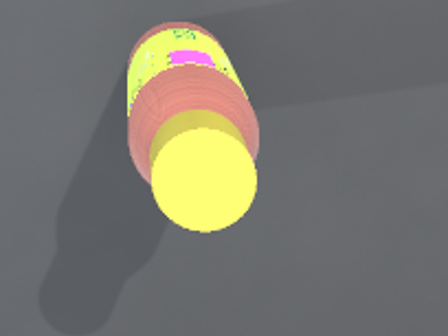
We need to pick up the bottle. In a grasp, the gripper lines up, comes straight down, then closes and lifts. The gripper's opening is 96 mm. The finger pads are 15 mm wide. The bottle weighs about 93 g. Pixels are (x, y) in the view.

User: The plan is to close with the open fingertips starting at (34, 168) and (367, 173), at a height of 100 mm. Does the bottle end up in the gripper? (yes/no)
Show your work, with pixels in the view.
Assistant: Way in: clear.
The fingers overlap it by 20 mm from their tips.
Width at the pads: 27 mm
Once gripped, the pads press on it head-on.
Weight: about 93 g
Center of mass: (187, 109), 4 mm horizontally from the middle of where it's gripped
The pads can hold that.
Answer: yes
